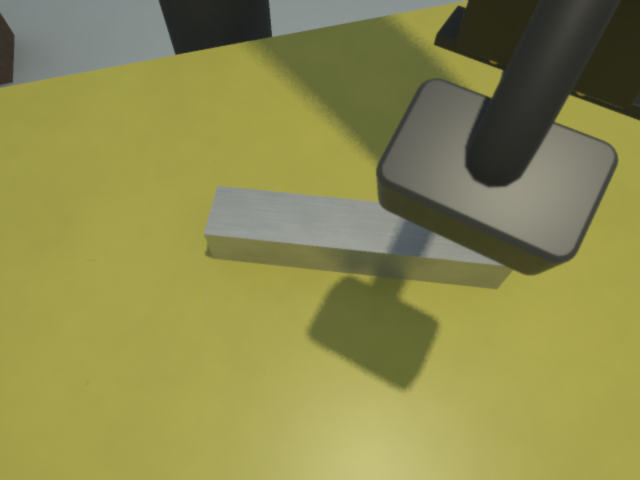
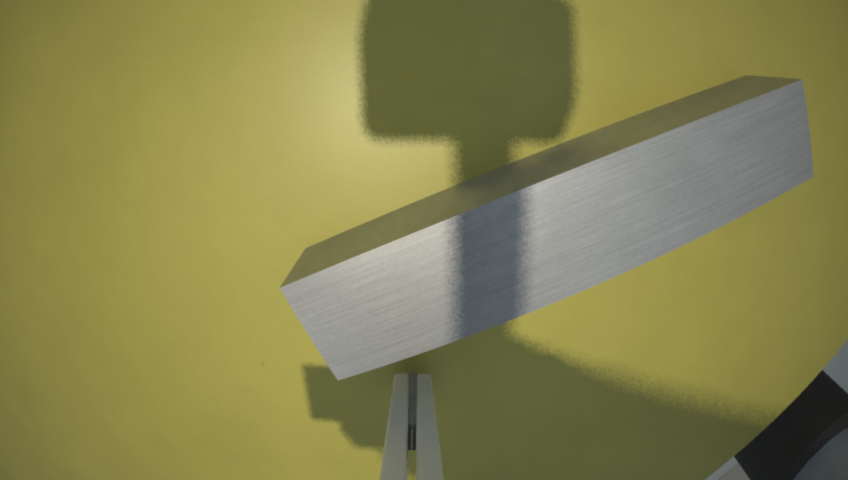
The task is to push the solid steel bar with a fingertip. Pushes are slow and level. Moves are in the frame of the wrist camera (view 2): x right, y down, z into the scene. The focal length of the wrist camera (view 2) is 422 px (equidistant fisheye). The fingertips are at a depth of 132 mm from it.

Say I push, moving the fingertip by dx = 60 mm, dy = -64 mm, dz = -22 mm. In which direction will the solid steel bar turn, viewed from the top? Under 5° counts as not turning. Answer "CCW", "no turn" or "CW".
no turn
